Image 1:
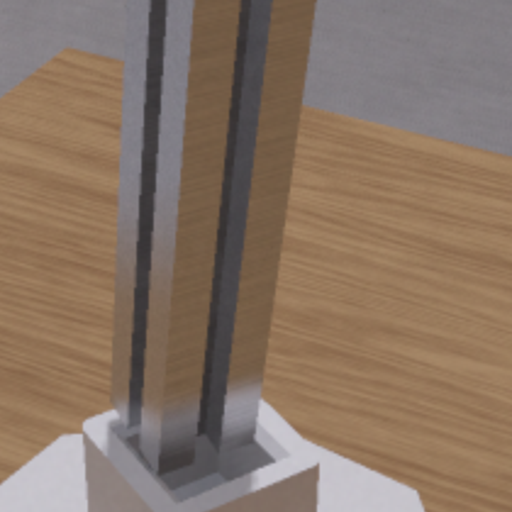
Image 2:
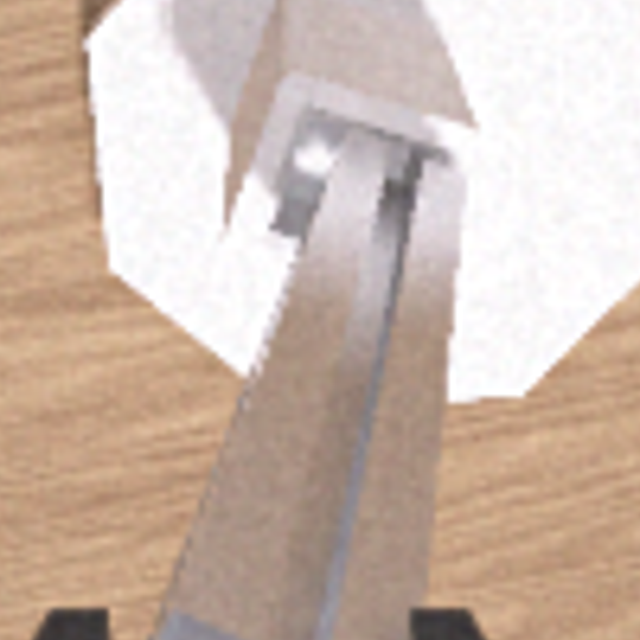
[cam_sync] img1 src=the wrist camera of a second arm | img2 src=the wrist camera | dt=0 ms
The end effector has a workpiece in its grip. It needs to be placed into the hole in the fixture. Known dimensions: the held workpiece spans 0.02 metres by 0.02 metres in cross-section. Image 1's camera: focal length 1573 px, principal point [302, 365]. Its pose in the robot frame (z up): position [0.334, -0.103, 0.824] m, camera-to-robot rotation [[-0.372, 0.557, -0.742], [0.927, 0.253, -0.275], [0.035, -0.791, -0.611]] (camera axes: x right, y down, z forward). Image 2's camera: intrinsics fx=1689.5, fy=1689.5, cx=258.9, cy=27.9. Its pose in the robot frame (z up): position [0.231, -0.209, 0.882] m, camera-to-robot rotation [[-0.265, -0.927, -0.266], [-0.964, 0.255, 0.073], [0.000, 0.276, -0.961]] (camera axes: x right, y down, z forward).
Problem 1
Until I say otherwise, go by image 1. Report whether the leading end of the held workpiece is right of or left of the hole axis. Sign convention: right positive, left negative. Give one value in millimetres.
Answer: -3.4
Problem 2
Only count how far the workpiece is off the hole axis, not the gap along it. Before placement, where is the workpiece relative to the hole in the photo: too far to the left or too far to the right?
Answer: It's too far to the left.
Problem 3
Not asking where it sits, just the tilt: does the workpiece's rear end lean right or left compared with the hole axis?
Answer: Right
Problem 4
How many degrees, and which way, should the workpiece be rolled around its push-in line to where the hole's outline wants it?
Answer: 3° counterclockwise.
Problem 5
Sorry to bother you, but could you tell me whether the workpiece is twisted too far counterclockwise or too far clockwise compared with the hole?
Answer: Clockwise
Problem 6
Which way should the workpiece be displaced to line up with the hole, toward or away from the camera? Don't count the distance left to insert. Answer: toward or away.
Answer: toward
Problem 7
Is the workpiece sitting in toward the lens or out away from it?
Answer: out
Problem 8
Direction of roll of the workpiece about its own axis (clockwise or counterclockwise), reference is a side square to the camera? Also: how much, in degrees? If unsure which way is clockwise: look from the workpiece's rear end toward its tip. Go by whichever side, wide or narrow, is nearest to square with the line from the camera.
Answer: 31° counterclockwise
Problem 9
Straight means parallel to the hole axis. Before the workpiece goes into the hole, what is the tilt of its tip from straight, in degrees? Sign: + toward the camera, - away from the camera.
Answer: -8°
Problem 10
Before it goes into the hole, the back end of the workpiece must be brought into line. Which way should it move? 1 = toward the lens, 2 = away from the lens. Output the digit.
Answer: 2
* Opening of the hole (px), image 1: [200, 441]
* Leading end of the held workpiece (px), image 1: [181, 421]
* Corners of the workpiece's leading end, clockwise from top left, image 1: [110, 401], [204, 370], [254, 442], [157, 476]
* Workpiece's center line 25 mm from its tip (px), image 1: [190, 327]
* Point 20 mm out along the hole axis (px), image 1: [199, 356]
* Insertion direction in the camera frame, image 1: [-0.03, 0.79, 0.61]
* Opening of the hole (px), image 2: [351, 197]
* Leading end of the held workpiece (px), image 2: [383, 205]
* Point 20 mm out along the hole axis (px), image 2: [358, 248]
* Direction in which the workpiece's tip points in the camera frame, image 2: [0.15, -0.21, 0.97]
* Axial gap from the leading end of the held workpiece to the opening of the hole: 1.8 mm
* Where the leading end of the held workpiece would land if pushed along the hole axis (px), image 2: [383, 201]
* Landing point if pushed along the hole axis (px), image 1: [181, 429]
